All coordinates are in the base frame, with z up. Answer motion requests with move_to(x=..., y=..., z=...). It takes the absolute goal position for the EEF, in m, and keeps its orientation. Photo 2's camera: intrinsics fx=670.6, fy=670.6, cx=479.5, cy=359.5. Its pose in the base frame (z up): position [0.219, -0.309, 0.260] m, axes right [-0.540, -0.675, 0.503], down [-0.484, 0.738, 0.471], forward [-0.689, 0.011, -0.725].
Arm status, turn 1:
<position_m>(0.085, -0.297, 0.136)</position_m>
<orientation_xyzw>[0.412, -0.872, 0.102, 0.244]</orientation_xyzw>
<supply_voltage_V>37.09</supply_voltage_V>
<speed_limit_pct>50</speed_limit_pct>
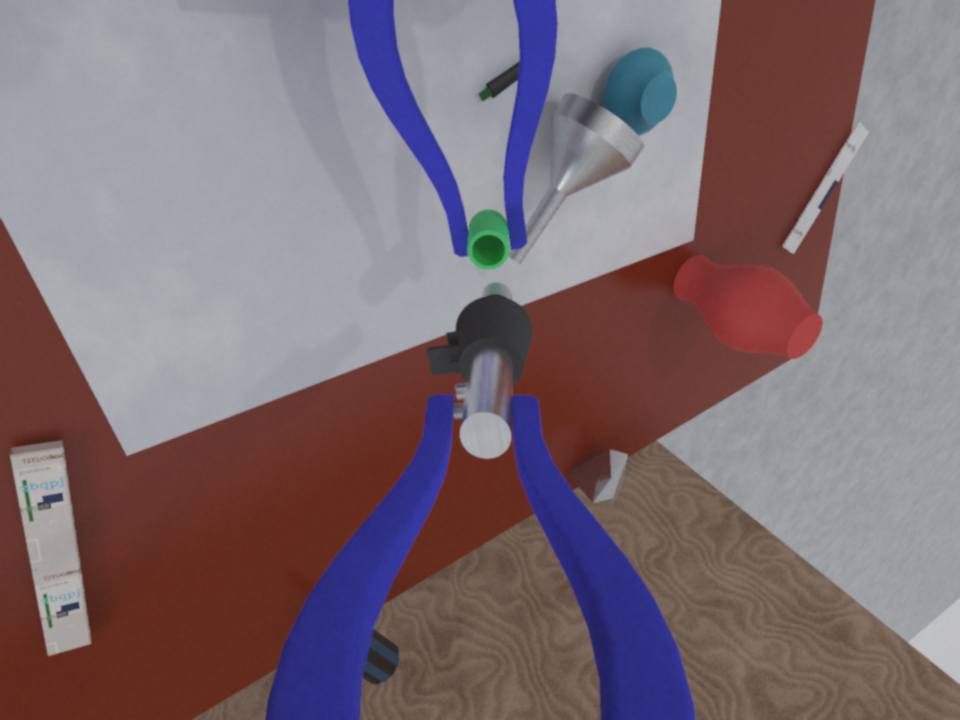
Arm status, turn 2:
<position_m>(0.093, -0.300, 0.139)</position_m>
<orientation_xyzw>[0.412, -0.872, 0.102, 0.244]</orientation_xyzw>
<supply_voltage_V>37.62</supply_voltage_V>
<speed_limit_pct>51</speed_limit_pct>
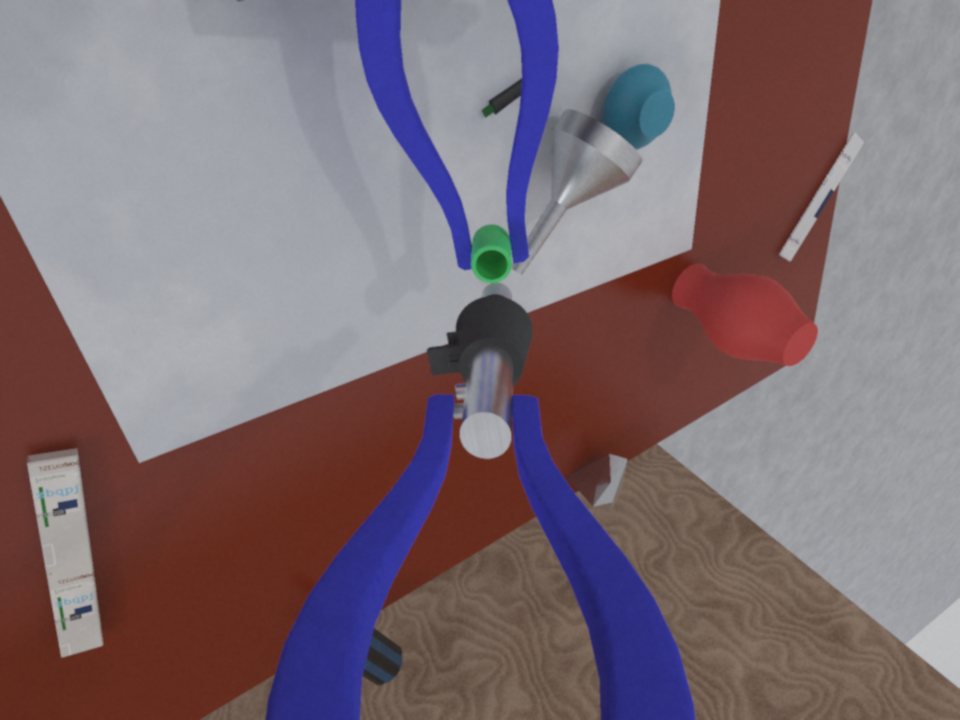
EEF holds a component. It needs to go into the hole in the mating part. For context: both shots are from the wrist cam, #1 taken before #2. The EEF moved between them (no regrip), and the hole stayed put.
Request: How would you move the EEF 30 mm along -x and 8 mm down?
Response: move_to(x=0.063, y=-0.300, z=0.131)

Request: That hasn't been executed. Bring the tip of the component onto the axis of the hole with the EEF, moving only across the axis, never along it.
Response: move_to(x=0.097, y=-0.301, z=0.138)

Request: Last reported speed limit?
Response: 51%
